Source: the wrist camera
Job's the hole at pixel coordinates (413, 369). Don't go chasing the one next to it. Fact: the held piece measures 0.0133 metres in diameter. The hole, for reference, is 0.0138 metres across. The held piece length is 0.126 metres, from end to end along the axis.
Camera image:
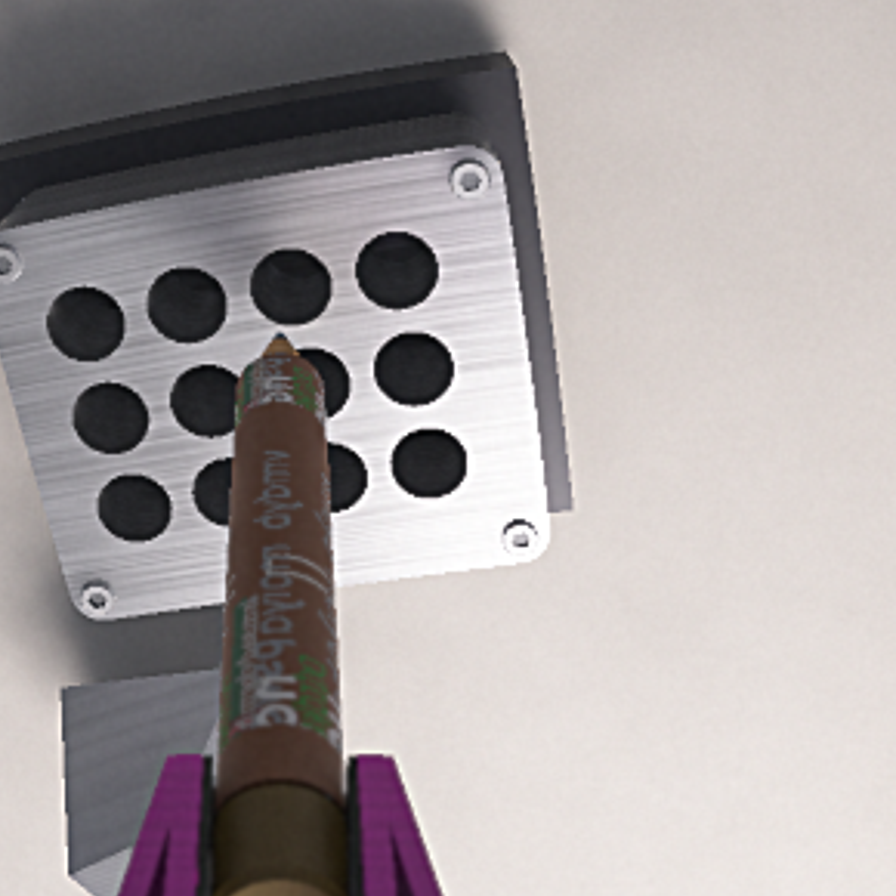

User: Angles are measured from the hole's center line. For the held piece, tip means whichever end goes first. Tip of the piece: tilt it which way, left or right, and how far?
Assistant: 4° to the right
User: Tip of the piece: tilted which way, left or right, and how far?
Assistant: 4° to the left
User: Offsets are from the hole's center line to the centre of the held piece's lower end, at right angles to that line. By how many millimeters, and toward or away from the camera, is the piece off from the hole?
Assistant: 7 mm toward the camera.
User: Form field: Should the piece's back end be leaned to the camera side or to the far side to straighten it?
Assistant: The back end should be leaned 6° to the camera side.
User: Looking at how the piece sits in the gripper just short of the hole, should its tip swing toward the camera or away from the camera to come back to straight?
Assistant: Its tip should swing 6° away from the camera.
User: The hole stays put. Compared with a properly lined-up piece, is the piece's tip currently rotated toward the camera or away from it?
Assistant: The tip is rotated 6° toward the camera.
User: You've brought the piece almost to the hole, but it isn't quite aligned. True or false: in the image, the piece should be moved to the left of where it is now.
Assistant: False
